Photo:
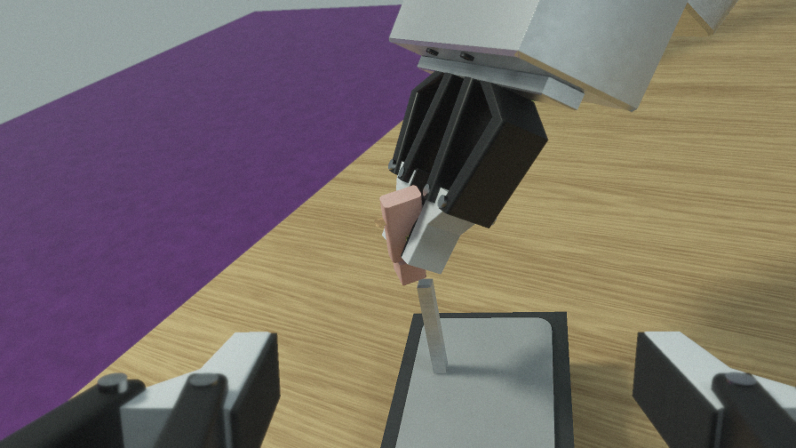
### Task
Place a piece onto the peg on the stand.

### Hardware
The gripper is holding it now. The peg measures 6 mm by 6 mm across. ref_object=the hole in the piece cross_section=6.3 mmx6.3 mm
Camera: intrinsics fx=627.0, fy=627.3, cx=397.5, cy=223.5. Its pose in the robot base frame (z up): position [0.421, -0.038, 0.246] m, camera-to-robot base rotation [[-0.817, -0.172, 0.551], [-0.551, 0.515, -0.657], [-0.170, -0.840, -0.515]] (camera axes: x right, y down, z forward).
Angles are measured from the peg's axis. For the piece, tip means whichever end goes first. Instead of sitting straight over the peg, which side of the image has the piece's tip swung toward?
Left
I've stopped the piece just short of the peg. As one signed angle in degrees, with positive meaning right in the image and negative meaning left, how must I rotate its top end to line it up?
-3°
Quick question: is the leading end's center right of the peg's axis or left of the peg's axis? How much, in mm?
left, 5.2 mm
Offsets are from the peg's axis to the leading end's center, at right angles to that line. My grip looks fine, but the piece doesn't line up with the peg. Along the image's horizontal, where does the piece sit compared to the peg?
To the left of it.
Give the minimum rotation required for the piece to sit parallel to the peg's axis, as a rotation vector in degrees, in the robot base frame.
[10, 12, 0]
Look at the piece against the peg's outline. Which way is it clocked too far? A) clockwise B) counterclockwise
B
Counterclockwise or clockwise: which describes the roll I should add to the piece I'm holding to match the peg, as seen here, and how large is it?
Clockwise, 30°.
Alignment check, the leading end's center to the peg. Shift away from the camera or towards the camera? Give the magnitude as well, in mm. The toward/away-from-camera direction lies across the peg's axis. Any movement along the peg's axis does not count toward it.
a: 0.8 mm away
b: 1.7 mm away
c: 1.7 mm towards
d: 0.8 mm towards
c
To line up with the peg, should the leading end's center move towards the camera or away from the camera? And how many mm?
towards, 1.7 mm
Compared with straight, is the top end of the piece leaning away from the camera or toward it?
Toward
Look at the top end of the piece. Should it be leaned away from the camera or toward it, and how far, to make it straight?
Away from the camera, 15 degrees
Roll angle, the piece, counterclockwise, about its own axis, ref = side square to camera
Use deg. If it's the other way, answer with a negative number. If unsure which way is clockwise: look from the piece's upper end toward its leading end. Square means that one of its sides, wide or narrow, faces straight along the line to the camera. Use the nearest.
16
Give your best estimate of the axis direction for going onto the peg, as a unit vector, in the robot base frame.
[0.00, 0.00, -1.00]
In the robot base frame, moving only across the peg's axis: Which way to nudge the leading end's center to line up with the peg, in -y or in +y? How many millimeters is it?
-y, 1.9 mm
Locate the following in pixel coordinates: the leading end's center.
[410, 272]
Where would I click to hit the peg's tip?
[424, 281]
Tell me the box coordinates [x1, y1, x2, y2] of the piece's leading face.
[393, 259, 427, 286]
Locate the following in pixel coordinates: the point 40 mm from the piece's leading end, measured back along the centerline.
[401, 204]
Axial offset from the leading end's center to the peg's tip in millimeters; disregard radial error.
4.7 mm
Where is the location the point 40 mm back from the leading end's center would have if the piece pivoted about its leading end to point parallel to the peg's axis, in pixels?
[393, 189]
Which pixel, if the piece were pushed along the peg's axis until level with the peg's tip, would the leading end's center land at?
[411, 281]
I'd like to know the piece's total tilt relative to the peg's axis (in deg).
16°
